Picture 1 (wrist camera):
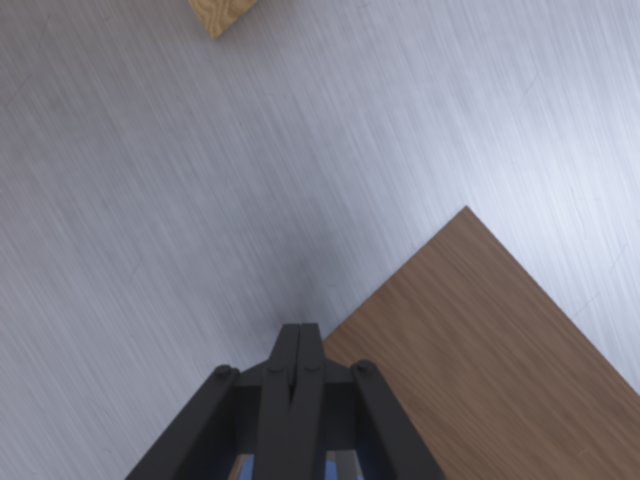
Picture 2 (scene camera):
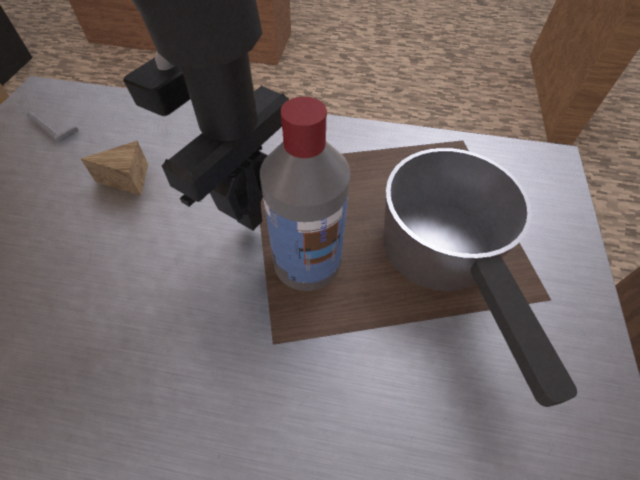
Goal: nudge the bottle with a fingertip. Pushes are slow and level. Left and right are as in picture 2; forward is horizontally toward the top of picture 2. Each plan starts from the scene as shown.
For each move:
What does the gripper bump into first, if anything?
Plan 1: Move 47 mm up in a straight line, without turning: Nothing
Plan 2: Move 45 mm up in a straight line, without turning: Nothing
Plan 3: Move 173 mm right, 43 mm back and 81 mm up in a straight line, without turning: The bottle
